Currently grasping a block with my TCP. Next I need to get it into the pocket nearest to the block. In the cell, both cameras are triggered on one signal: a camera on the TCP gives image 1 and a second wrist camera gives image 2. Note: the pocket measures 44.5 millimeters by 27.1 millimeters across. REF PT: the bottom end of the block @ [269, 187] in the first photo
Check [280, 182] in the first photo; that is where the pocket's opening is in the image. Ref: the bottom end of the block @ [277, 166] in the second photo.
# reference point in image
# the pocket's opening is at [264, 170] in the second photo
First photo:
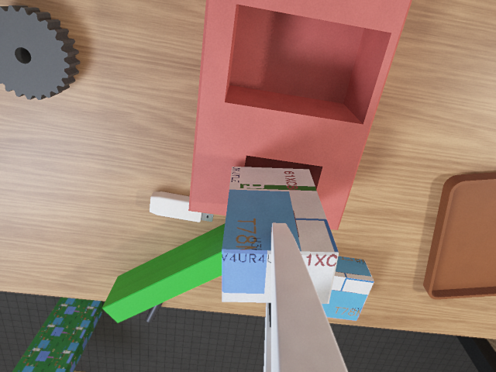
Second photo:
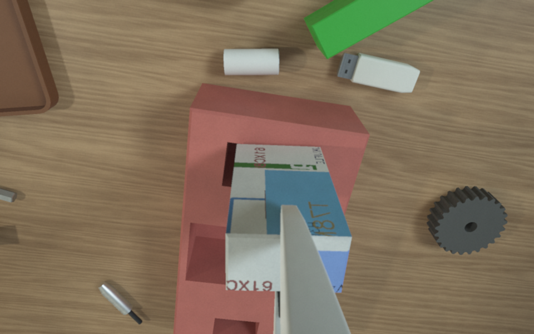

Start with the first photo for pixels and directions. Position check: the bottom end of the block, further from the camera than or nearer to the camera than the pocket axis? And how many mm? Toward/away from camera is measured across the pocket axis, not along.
further, 2 mm

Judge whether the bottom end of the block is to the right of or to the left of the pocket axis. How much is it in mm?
left, 7 mm

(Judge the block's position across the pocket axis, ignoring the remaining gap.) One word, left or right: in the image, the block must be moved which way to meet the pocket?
right

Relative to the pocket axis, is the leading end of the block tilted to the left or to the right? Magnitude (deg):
0°

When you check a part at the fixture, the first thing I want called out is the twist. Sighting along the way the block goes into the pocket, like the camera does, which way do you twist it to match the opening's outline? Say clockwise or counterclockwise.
clockwise

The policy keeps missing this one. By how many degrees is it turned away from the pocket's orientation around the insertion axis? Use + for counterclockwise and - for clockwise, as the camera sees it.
7°
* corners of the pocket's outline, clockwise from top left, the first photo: [246, 155], [322, 166], [311, 206], [239, 197]
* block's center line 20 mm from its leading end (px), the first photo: [270, 205]
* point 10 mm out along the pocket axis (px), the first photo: [281, 190]
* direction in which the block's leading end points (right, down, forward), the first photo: [-0.02, -0.46, 0.89]
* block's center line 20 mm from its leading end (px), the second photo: [278, 185]
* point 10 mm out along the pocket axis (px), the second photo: [265, 179]
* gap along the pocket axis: 2 mm
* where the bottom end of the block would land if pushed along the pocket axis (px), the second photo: [276, 165]
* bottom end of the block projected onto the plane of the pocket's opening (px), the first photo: [268, 186]

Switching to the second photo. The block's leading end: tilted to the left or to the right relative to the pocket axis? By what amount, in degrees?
0°
